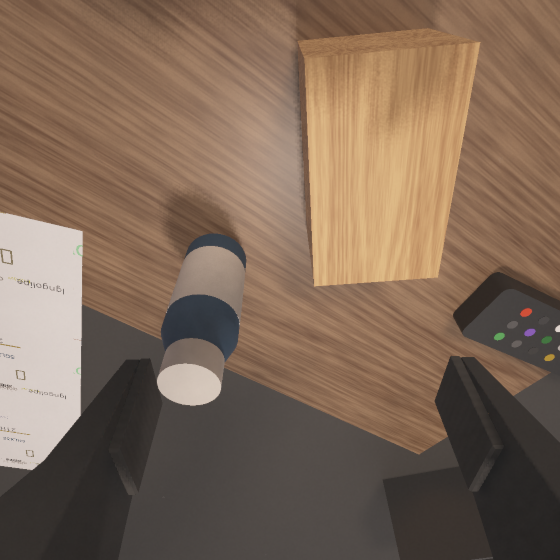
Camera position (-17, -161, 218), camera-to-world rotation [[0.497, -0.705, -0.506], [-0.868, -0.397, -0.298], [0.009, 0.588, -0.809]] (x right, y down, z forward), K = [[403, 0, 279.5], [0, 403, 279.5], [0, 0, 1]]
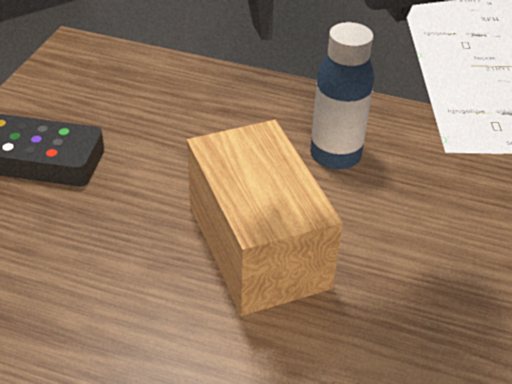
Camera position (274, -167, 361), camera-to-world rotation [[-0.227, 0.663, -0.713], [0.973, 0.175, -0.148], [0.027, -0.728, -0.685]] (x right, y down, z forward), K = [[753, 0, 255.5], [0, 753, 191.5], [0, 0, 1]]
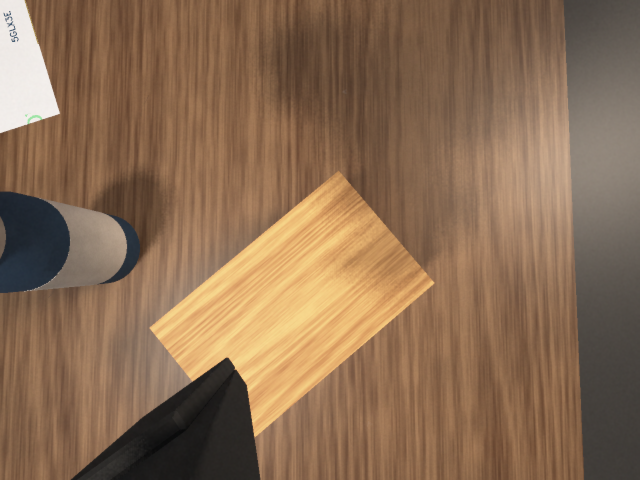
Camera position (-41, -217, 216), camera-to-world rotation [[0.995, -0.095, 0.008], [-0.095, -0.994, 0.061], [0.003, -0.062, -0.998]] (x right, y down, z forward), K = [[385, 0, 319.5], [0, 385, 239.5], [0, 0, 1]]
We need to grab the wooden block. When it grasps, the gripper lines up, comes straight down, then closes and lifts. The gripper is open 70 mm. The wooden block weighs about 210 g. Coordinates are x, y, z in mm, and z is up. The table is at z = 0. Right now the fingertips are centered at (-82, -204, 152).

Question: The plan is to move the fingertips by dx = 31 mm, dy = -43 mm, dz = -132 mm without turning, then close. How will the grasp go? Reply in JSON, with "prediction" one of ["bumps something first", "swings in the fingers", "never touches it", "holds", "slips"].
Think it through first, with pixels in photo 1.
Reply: Open fingertips: (322, 164) and (461, 164)
Their height above the table: 20 mm
Way in: a finger hits the wooden block at (325, 213).
Answer: {"prediction": "bumps something first"}

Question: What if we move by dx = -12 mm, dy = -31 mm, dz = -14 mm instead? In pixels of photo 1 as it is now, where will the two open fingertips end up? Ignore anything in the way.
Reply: (250, 398) and (473, 397)

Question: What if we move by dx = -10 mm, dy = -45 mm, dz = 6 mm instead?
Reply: (295, 470) and (544, 467)

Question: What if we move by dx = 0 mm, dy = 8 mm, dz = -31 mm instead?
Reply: (156, 290) and (386, 288)

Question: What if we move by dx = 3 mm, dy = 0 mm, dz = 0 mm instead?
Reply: (161, 373) and (449, 371)

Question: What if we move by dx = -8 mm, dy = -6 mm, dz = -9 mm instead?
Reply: (174, 379) and (425, 377)

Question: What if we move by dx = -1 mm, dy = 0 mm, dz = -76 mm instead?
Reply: (201, 232) and (376, 231)

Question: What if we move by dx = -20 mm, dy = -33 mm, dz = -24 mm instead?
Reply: (247, 389) and (450, 388)

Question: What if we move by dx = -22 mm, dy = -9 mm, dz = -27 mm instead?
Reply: (179, 364) and (388, 362)
